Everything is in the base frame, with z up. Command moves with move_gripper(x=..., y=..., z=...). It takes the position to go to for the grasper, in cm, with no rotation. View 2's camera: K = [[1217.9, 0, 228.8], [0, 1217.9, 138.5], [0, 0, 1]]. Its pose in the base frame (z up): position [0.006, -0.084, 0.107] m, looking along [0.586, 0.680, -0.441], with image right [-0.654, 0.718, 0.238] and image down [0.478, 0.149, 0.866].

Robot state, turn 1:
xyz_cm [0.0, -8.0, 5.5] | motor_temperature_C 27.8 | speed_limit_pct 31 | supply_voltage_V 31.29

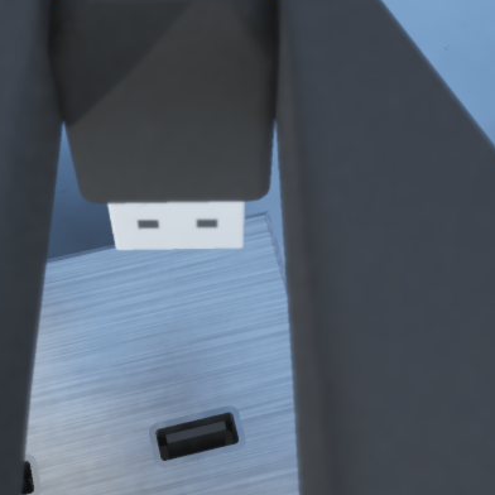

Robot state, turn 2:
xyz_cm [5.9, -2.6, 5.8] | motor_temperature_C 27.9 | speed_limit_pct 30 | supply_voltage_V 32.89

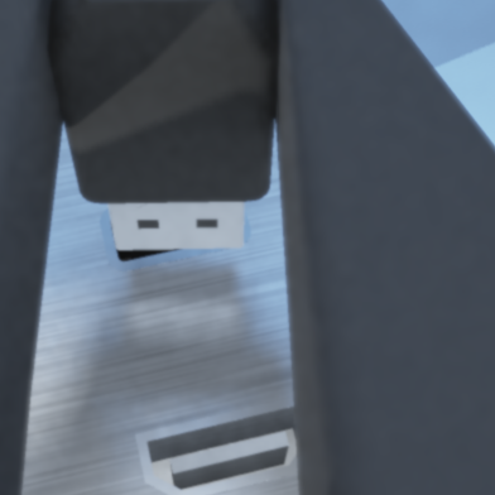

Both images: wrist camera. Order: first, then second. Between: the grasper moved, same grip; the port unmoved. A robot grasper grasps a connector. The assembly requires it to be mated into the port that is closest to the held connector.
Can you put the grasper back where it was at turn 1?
move_gripper(x=0.0, y=-8.0, z=5.5)
